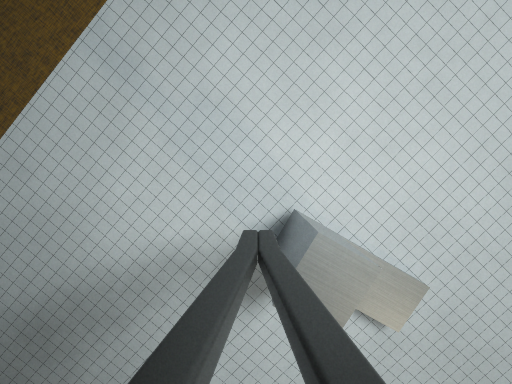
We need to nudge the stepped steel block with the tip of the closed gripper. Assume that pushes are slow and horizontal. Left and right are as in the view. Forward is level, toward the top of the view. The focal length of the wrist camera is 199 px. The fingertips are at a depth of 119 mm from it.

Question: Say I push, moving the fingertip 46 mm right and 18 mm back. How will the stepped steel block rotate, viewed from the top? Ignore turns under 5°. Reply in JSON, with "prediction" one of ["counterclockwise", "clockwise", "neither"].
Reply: {"prediction": "clockwise"}

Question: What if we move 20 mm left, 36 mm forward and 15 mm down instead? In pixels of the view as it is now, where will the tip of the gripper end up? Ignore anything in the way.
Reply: [227, 176]

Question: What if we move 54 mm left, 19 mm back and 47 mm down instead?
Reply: [193, 241]
